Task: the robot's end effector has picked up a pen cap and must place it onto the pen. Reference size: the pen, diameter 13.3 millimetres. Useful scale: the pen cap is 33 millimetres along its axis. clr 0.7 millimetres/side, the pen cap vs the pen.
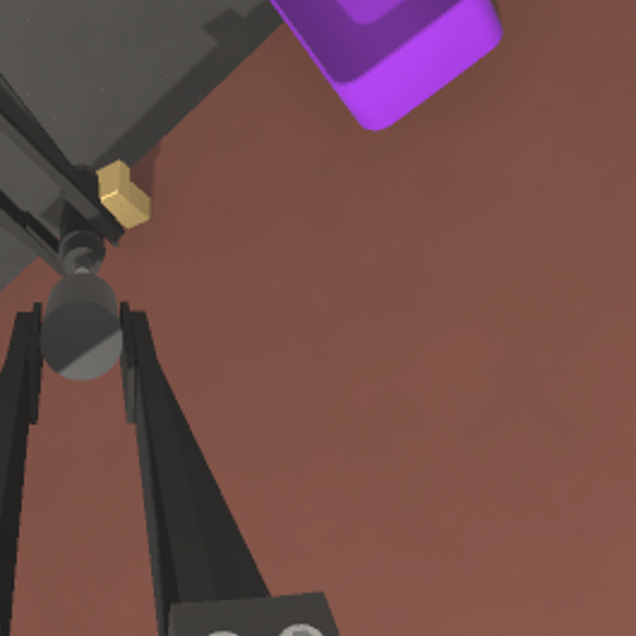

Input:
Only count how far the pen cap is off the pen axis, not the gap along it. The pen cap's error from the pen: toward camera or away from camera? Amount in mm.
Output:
Toward camera, 10 mm.
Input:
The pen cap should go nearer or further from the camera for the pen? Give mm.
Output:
Further, 10 mm.
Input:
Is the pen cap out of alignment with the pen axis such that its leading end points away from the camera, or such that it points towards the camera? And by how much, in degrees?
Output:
Away, 10°
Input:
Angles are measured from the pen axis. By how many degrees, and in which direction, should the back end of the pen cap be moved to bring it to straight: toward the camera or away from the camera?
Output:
10°, away from the camera
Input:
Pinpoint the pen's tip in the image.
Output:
[82, 273]
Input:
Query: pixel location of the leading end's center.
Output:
[82, 306]
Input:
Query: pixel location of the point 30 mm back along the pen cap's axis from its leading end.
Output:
[81, 338]
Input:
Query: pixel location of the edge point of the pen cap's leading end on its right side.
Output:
[117, 306]
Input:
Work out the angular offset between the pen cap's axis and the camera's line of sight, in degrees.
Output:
13°
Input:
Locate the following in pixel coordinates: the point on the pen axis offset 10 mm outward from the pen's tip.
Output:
[82, 284]
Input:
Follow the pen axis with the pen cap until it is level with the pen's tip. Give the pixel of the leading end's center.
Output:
[81, 242]
